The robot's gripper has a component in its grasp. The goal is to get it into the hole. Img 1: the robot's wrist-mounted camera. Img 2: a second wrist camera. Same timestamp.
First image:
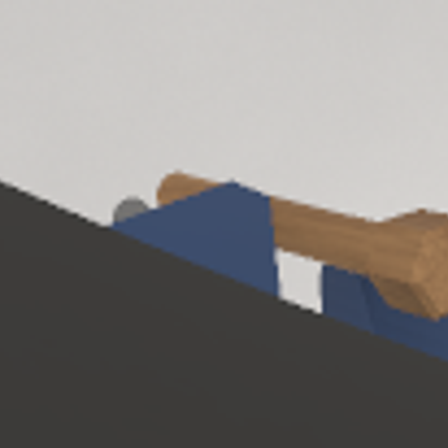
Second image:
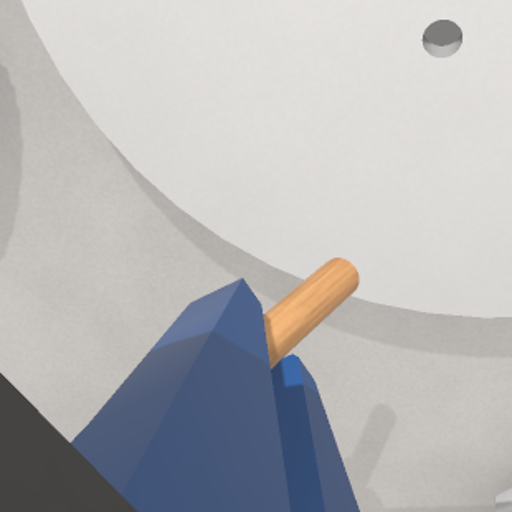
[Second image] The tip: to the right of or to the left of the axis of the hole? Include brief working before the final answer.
Tip at [340, 276], hole at [442, 38]
Gap along the axis ≈ 39.3 mm
Pushed straight in, it lands at [369, 105]
Its miss has a component of 64.0 px to the left
Scale that way ≈ 7.81 px/mm
Offset = 64.0 / 7.81 = 8.2 mm
Answer: left

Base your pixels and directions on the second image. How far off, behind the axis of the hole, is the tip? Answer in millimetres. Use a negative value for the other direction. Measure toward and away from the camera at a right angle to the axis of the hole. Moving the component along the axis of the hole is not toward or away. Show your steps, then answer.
The second image: tip at [340, 276], hole at [442, 38]
The first image: tip at [176, 194], hole at [132, 217]
Let g be the gap along the axis, d the offset away from the second image's camera, and s the offset to the right in the second image
s ≈ -8.2 mm
In the second image it looks 23.4 mm out along the axis: 0.38 g + 0.92 d + 0.07 s = 23.4
In the first image it looks -0.7 mm out along the axis: 0.27 g - 0.91 d + 0.31 s = -0.7
Solving: g = 39.6 mm, d = 9.7 mm
Answer: 9.7

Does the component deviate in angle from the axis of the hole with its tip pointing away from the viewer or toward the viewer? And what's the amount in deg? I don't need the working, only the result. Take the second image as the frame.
10 degrees away

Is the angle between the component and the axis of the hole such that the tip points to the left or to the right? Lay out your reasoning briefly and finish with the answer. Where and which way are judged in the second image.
Tip at [340, 276]
10 mm back along its center line: [297, 314]
If it were straight, that would be at [330, 336]
The difference has a component of 34.9 px to the left
At about 10.3 px/mm, that's 34.9 / 10.3 = 3.4 mm
Its rear end leans asin(3.4 / 10) = 20° that way, so its tip points to the right
Answer: right
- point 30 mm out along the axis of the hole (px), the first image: [159, 290]
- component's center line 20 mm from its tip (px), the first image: [293, 227]
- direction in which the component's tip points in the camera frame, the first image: [-0.53, 0.05, 0.84]
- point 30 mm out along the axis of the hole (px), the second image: [435, 156]
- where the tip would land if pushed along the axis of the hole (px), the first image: [137, 118]

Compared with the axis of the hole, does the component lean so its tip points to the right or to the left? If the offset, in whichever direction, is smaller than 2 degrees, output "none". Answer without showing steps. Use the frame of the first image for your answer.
left

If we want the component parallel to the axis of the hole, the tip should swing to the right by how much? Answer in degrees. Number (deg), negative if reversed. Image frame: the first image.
22
